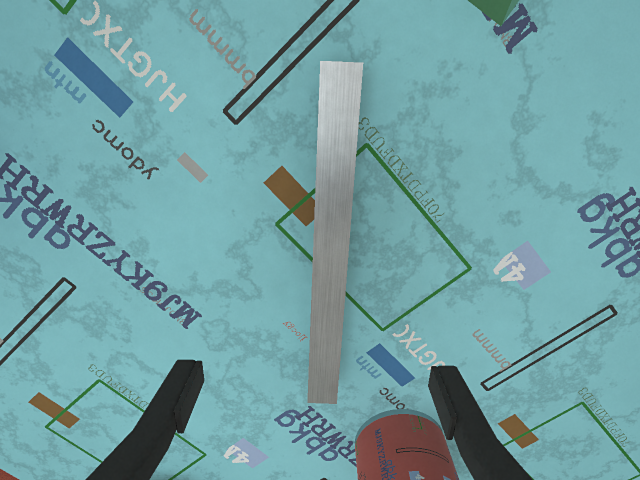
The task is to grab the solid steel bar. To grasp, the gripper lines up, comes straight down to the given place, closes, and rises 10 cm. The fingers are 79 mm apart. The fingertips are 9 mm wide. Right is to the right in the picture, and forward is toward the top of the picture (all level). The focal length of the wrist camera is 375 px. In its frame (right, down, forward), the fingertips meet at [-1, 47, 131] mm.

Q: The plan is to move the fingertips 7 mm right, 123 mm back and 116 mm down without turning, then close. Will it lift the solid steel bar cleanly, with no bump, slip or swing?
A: No

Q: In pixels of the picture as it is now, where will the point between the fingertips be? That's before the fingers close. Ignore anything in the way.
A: [328, 392]

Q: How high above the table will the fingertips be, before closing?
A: 6 mm

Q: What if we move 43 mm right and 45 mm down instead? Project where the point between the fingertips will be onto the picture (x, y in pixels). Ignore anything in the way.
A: [410, 303]

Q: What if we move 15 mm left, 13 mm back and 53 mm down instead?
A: [288, 317]

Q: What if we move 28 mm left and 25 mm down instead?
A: [249, 330]

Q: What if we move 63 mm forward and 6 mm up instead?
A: [315, 203]

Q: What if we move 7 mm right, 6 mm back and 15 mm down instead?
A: [335, 359]

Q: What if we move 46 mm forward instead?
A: [315, 254]

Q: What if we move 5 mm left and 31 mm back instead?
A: [302, 437]
